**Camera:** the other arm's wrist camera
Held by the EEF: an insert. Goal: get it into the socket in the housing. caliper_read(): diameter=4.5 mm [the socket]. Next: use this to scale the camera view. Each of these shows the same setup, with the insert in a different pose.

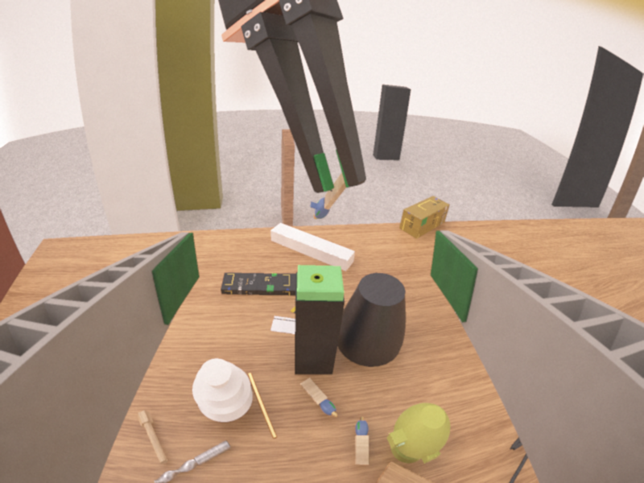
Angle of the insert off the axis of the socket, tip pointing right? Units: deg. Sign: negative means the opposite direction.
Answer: -21
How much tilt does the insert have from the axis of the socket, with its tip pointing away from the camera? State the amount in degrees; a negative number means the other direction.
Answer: 23
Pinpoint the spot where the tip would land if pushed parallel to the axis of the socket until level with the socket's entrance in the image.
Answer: (311, 277)

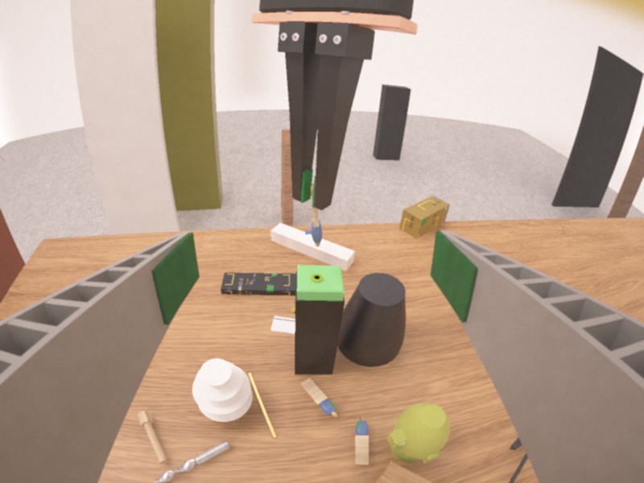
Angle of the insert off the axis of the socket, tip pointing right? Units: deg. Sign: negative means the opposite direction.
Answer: 7
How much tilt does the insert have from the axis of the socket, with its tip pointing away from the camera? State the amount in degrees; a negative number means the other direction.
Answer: -4
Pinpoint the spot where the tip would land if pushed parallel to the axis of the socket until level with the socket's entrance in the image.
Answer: (315, 274)

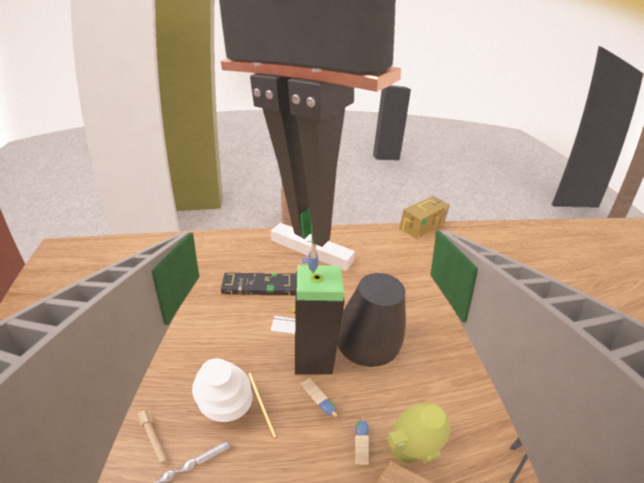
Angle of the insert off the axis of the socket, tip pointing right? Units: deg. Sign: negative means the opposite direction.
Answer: 1
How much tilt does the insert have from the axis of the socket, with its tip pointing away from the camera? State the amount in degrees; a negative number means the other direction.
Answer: 2
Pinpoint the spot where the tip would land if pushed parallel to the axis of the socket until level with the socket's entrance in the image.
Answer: (312, 275)

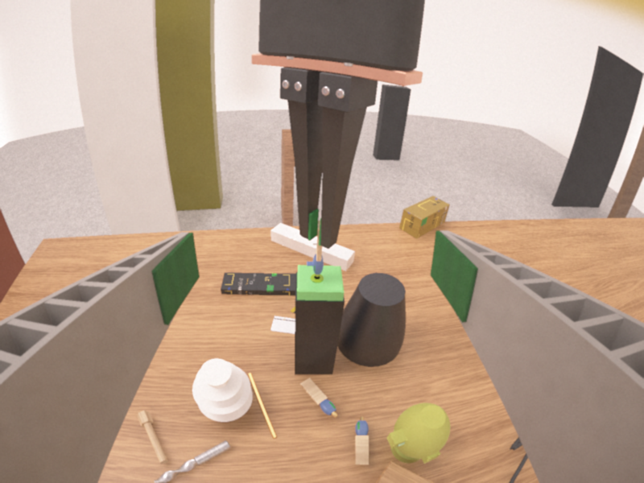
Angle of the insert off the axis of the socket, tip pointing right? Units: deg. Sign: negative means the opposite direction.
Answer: 0
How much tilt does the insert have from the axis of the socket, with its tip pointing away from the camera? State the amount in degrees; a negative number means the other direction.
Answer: 0
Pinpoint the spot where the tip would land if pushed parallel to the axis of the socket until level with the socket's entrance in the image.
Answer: (317, 277)

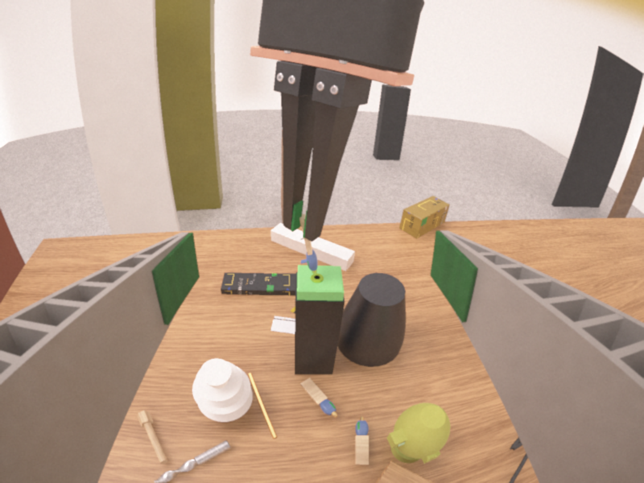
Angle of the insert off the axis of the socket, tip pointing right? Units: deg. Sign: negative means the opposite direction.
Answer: 14
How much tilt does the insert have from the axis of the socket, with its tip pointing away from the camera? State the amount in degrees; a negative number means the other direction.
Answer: -11
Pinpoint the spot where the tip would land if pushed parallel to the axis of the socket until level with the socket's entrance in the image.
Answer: (314, 278)

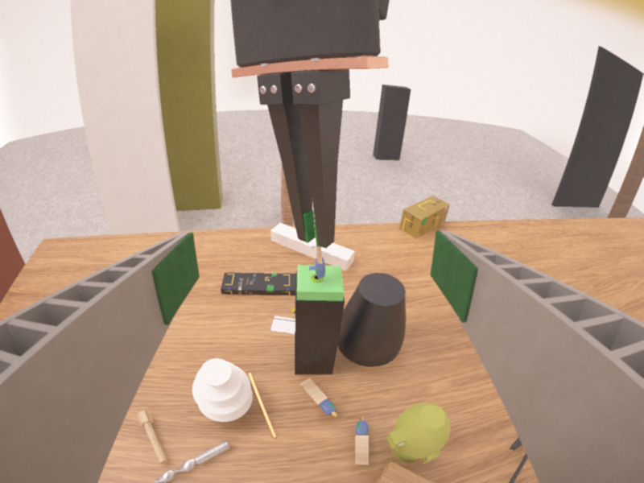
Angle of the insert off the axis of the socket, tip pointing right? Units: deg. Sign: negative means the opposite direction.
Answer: 7
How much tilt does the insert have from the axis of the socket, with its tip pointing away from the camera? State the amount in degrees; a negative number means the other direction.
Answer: -5
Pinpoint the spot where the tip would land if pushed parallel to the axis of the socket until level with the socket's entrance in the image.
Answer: (321, 280)

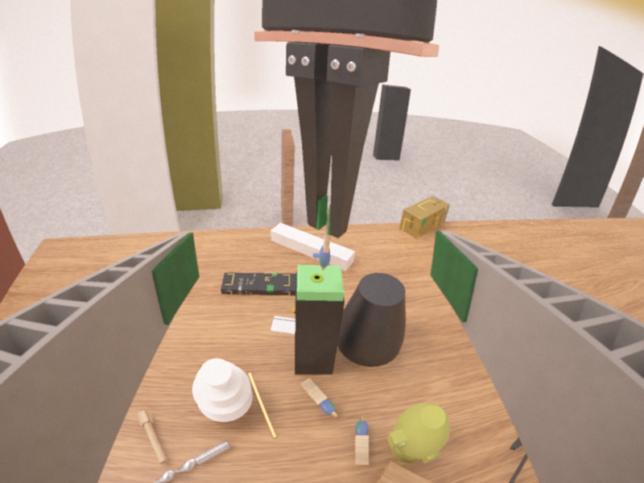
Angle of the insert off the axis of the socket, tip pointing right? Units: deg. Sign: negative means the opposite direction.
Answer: -2
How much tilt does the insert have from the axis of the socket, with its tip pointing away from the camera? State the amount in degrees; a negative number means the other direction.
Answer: -2
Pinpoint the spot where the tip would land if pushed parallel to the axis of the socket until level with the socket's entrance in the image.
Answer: (321, 285)

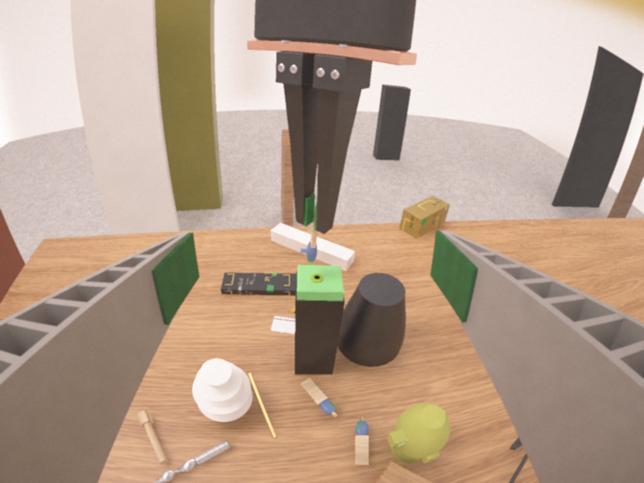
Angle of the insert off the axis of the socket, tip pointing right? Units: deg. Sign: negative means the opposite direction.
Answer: -4
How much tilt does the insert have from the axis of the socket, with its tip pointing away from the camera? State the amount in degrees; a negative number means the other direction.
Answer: -2
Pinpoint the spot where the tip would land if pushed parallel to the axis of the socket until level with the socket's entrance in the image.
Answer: (309, 274)
